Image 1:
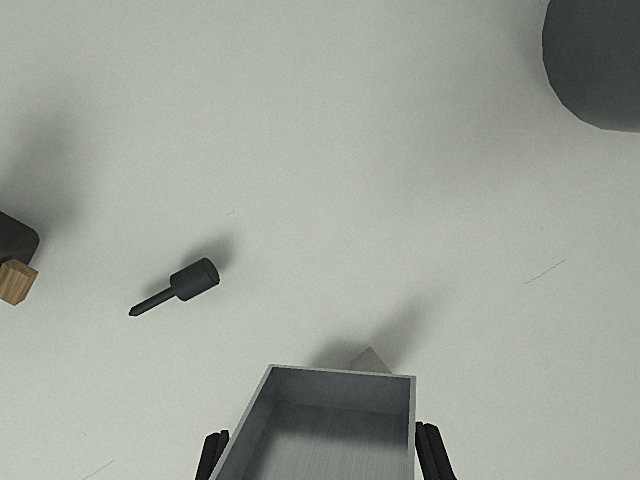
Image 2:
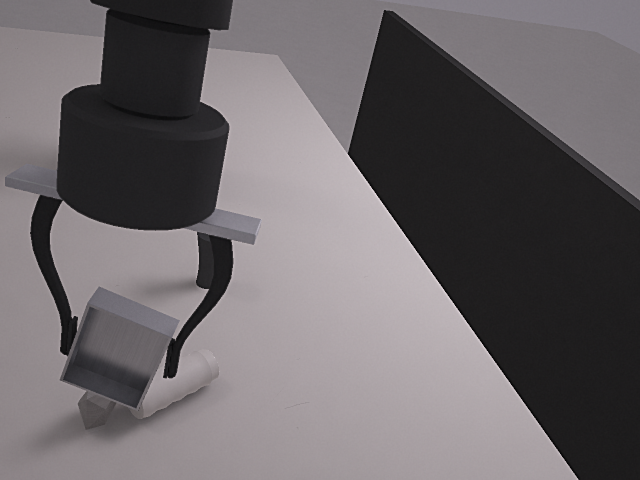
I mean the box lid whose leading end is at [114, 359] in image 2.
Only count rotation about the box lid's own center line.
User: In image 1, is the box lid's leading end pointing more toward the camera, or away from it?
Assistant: toward
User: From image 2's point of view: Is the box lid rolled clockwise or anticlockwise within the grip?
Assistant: clockwise
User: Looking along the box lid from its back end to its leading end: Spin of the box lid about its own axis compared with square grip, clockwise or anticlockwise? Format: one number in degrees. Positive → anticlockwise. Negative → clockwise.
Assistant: 13
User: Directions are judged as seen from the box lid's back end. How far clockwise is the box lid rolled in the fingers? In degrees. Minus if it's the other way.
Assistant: -13
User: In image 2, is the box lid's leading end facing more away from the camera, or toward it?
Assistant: toward
